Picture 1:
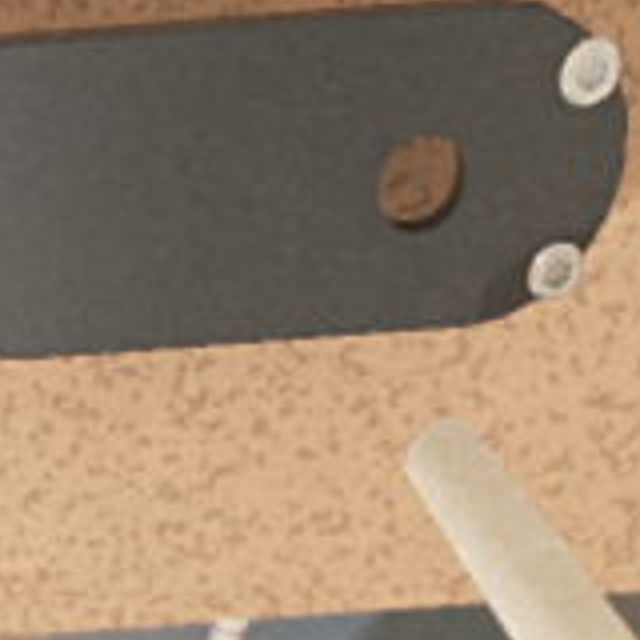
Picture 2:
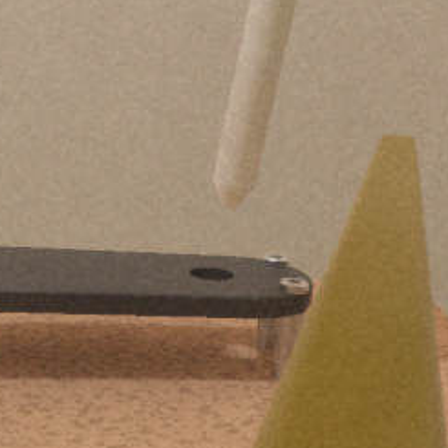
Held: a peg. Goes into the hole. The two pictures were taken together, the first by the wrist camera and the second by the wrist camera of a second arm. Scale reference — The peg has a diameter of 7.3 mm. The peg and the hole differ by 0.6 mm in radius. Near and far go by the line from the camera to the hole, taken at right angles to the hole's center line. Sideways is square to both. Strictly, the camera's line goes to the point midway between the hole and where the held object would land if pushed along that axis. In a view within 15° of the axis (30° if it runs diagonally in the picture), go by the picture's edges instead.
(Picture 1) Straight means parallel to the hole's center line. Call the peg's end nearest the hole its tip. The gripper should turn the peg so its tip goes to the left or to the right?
So the tip goes to the right.
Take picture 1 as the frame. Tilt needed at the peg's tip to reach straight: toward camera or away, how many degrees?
Away, 5°
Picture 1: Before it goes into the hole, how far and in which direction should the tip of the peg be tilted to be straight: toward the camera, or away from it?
5° away from the camera
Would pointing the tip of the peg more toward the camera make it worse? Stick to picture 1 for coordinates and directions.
Yes
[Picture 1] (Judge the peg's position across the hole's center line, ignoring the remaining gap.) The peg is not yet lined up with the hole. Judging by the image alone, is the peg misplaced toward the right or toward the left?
Toward the left
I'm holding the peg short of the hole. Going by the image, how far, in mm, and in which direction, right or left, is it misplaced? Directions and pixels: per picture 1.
10.4 mm, left
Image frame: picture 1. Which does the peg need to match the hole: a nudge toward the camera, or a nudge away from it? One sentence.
It needs a nudge toward the camera.
